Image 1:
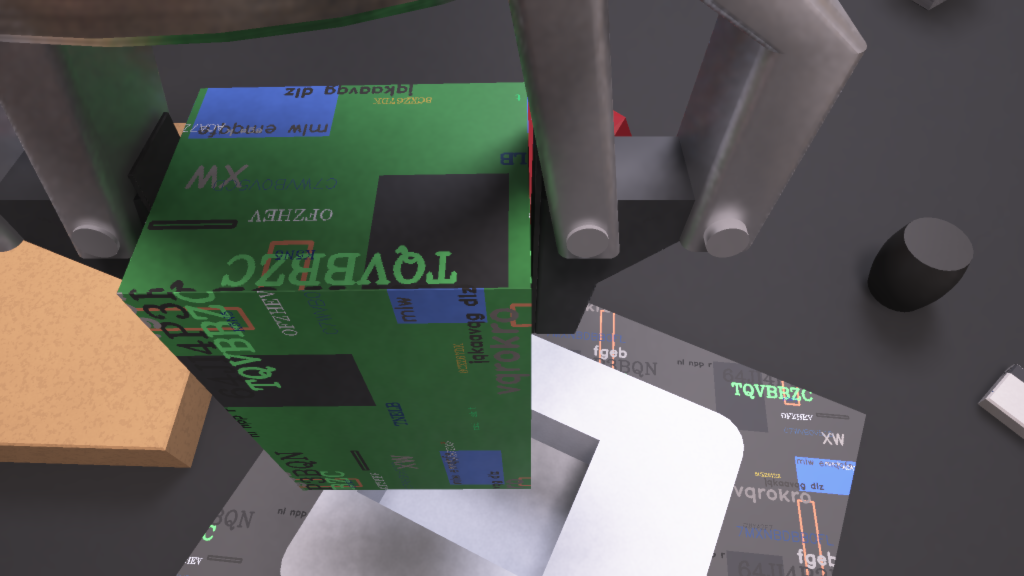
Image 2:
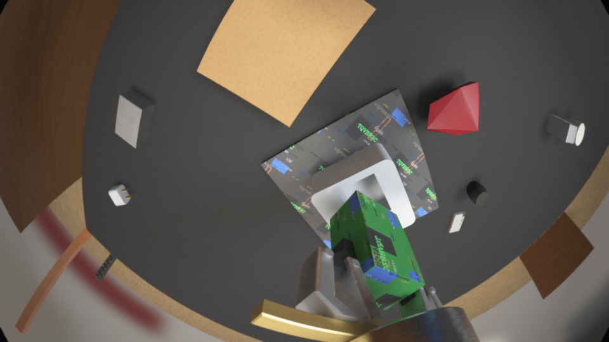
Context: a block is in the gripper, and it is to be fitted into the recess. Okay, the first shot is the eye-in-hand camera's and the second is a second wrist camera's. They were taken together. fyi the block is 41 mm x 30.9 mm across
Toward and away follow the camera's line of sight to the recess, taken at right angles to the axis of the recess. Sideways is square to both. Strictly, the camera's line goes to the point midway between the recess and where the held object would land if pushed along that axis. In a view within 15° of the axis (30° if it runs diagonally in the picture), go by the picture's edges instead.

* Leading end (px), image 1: (423, 409)
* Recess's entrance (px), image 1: (480, 465)
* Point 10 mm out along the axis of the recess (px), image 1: (478, 451)
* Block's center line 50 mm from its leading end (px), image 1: (370, 251)
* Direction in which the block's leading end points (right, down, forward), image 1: [0.02, 0.56, 0.83]
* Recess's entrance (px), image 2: (365, 201)
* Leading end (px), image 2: (364, 217)
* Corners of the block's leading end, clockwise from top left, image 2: (356, 189), (396, 214), (370, 239), (329, 219)
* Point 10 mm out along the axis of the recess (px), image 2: (367, 208)
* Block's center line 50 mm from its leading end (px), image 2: (377, 271)
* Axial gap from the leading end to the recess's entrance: 29 mm
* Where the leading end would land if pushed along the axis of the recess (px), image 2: (358, 194)
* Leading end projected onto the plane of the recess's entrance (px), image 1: (439, 455)
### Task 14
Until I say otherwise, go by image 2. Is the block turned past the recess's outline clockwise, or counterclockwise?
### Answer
counterclockwise
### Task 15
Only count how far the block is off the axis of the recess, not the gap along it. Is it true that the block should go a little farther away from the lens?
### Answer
Yes
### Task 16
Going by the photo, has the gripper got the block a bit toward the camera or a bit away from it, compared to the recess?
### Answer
A bit toward the camera, 9 mm.
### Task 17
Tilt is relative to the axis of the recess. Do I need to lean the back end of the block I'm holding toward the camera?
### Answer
No.
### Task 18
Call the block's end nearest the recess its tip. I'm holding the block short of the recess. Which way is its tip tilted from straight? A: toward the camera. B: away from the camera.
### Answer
B
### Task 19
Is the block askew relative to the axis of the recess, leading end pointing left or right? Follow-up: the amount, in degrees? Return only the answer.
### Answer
Left, 1.4 degrees
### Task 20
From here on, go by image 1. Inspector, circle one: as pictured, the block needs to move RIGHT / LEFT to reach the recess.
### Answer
Right
